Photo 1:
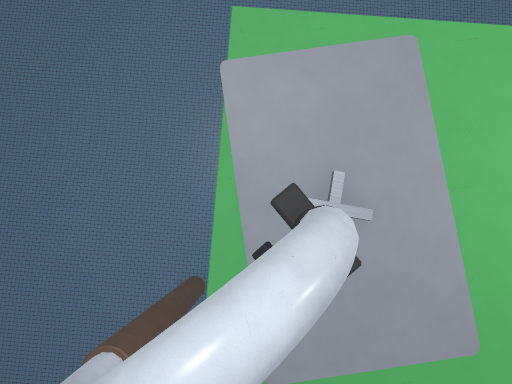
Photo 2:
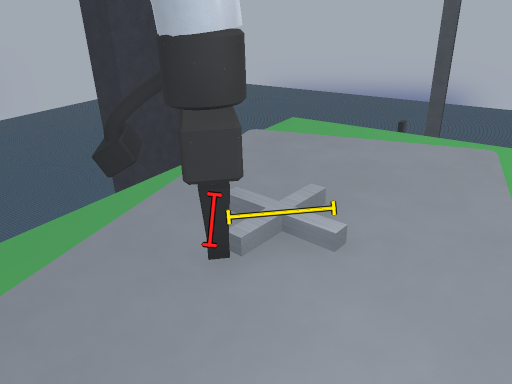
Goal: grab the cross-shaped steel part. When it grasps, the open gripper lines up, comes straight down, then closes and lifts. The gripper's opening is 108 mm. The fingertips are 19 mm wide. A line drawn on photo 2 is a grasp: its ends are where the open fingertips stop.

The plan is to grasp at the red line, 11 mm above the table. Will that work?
No
